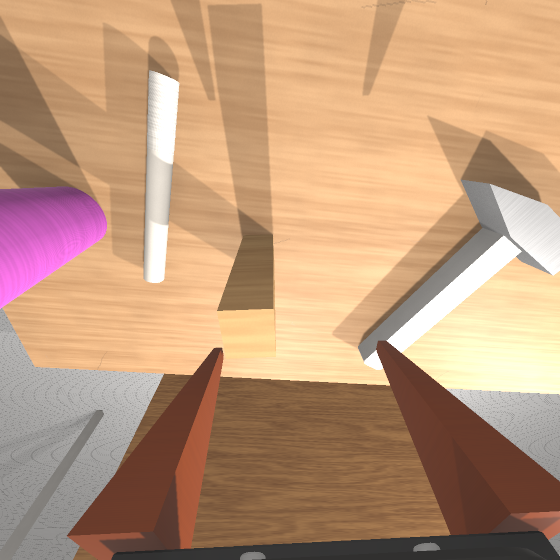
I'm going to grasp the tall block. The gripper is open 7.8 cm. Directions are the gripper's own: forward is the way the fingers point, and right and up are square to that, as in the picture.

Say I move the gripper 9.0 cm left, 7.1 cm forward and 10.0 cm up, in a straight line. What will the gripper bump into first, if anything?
Nothing

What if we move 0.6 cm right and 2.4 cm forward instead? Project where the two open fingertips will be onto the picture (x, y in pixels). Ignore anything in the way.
(240, 321) and (371, 315)

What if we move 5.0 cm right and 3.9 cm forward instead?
(310, 303) and (429, 298)

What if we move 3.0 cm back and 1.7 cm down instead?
(215, 433) and (397, 424)

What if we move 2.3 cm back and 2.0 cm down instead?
(220, 419) and (388, 412)

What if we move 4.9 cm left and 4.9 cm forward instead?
(164, 300) and (278, 296)

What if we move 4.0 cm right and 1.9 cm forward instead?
(297, 324) and (432, 318)

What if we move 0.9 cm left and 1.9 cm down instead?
(210, 378) and (354, 371)
